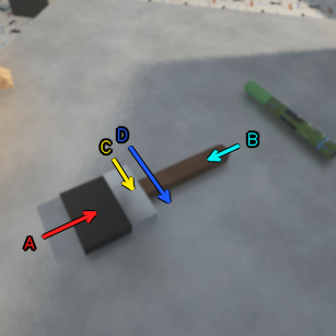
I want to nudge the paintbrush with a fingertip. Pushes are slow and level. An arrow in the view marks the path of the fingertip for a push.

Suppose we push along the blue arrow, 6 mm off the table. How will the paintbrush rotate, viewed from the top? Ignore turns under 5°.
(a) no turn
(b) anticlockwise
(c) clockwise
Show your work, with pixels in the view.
The push goes from (130, 147) to (168, 201).
In the view, it goes mostly down.
The center of mass is at (136, 193).
The push's line passes right of the center of mass.
Pushing down, right of the center of mass, turns it clockwise.
Answer: c
